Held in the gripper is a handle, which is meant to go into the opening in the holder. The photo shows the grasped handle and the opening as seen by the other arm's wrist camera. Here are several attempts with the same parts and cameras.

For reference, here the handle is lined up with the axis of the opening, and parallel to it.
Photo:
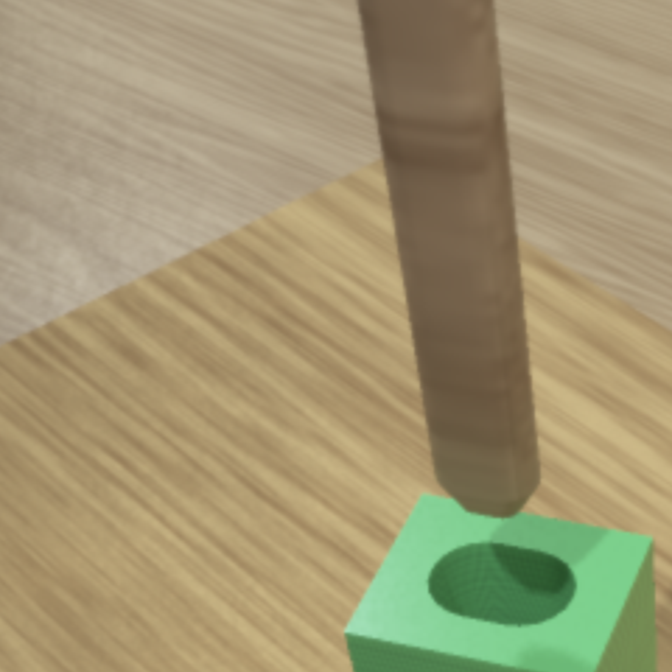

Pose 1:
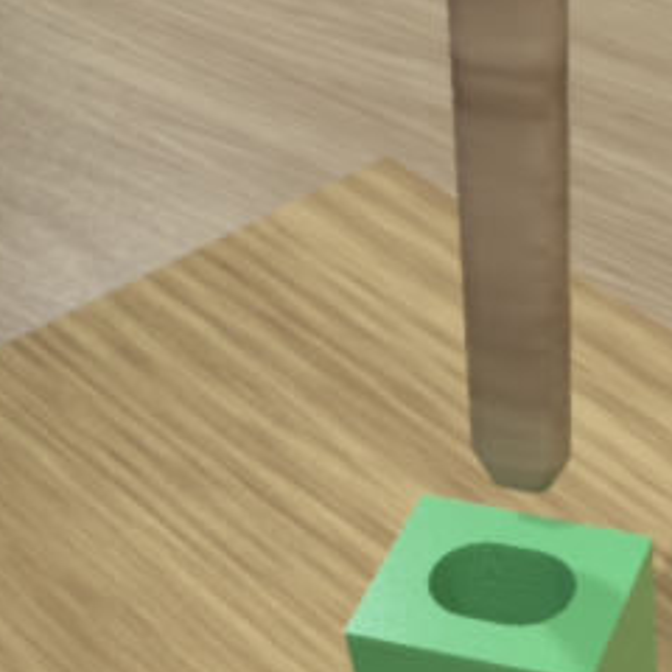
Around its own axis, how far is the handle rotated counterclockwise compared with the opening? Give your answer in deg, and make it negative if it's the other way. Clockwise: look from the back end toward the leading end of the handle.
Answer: -4
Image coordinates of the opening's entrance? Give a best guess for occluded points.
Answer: (502, 583)

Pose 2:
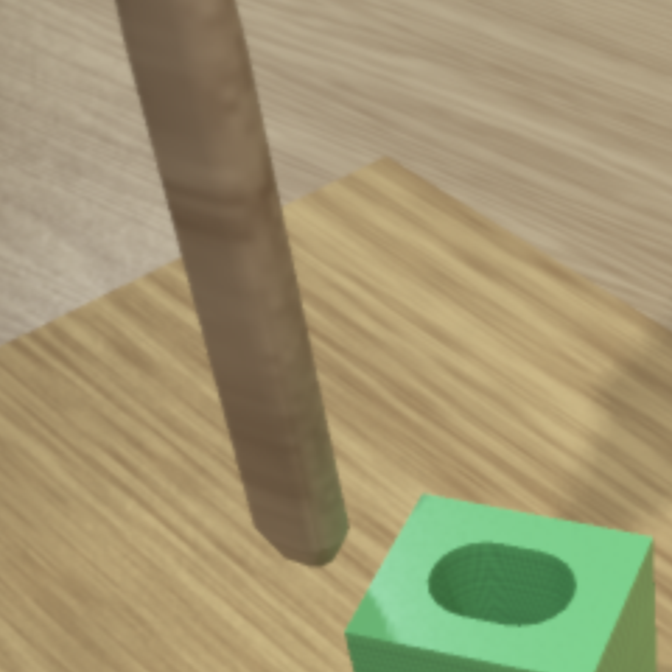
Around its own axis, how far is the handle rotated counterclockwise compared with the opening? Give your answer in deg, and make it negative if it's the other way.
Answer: -11
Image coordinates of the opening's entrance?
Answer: (502, 583)

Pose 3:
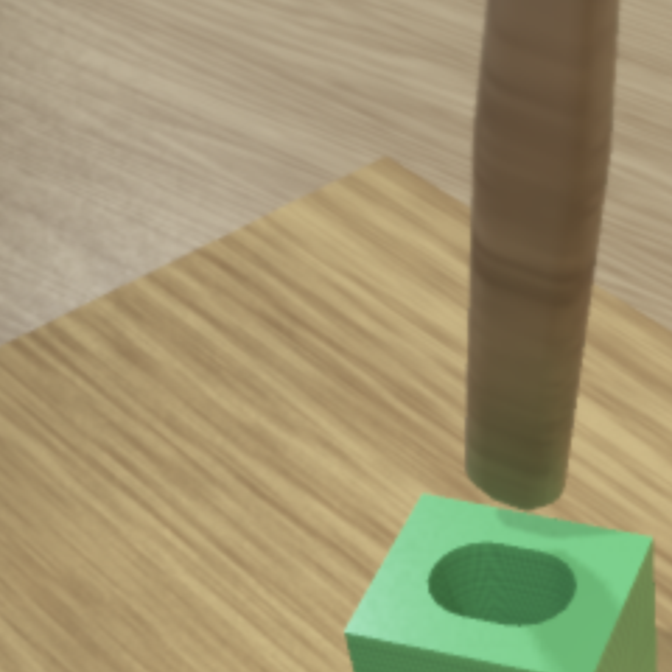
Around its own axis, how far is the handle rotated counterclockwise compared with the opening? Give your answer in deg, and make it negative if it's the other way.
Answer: 0
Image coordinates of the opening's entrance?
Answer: (502, 583)
